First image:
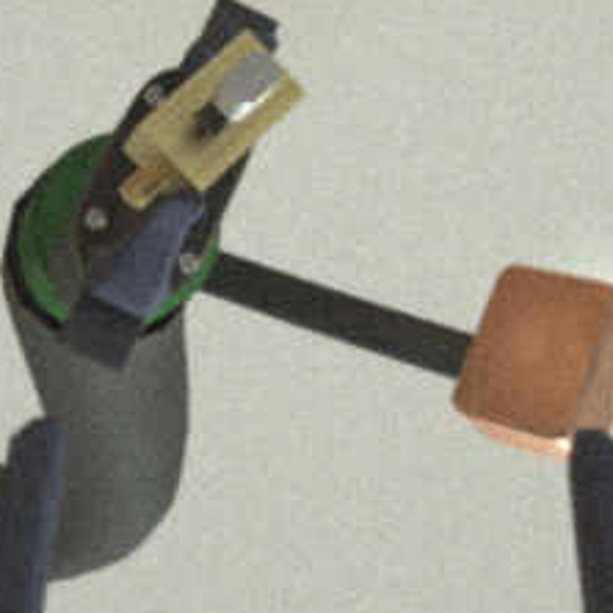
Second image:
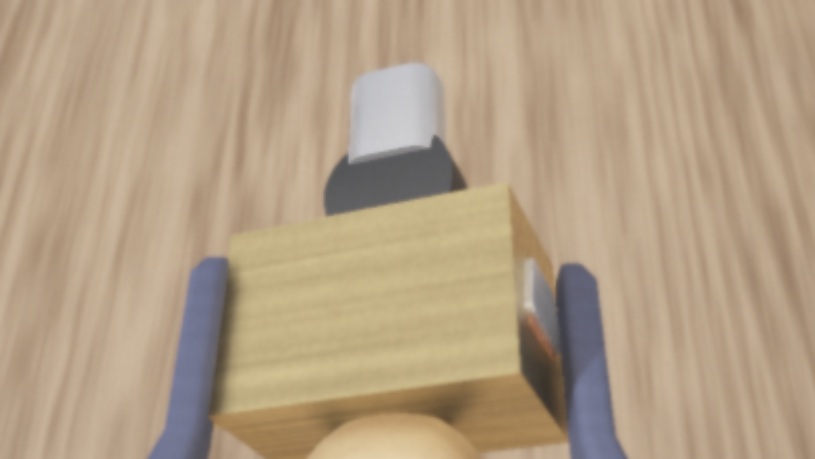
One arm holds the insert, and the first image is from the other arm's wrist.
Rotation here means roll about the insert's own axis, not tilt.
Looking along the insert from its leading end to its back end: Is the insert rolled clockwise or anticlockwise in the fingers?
Clockwise
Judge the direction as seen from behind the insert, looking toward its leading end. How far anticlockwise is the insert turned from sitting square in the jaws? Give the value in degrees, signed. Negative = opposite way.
21.7
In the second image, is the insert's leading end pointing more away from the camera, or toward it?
Away
